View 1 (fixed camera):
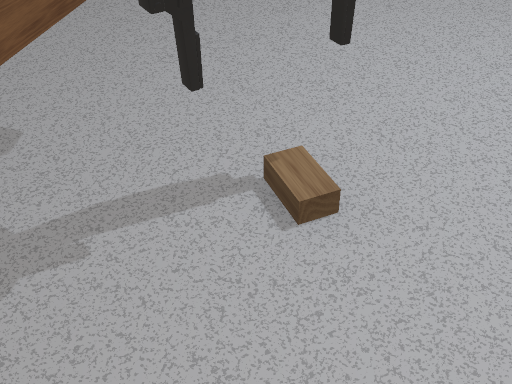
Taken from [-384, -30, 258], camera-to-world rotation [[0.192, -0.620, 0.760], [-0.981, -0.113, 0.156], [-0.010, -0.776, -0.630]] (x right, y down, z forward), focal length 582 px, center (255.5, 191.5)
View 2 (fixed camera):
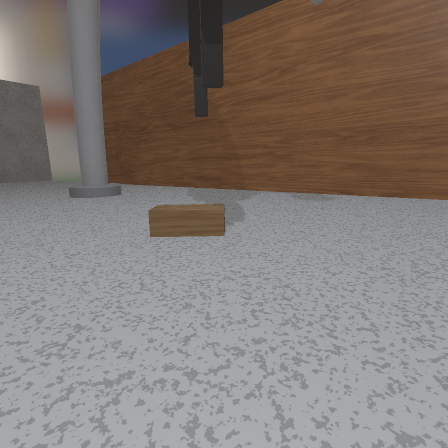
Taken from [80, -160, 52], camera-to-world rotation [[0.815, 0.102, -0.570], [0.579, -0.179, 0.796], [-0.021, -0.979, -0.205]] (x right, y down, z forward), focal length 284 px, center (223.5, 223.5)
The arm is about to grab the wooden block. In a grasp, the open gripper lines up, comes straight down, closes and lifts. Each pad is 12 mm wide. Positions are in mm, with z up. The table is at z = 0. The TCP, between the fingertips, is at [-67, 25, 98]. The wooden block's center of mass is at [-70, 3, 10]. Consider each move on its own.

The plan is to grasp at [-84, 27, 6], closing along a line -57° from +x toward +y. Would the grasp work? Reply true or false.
true

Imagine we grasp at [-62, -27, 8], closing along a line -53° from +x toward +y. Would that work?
Yes

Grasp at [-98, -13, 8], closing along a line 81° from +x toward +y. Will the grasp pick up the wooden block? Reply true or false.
false
